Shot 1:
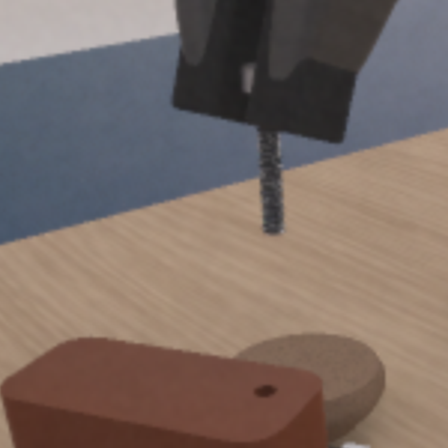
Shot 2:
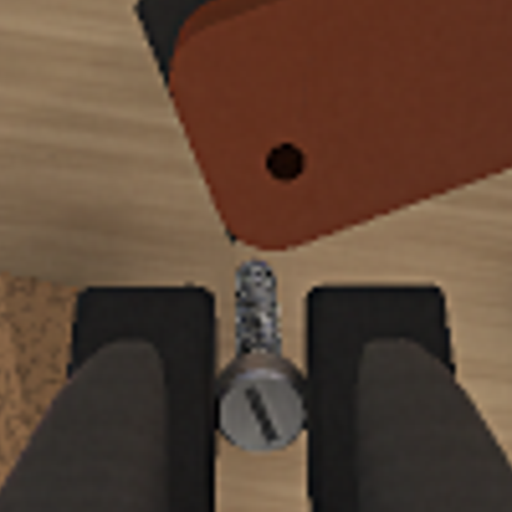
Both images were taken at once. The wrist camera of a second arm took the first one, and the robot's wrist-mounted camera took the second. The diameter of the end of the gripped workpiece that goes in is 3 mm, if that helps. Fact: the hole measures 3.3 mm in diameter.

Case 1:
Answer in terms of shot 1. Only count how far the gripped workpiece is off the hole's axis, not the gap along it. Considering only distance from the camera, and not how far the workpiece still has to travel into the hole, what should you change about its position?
Move it farther from the camera

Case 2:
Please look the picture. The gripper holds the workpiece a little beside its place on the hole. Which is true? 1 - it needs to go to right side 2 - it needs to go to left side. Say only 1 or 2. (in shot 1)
2

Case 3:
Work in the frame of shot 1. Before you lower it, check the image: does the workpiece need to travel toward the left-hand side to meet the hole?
Yes

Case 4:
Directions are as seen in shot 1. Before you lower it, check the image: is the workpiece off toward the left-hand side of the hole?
No

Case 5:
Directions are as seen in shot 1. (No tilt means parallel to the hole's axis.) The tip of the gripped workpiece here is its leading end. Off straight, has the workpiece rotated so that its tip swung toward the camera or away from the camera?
Toward the camera
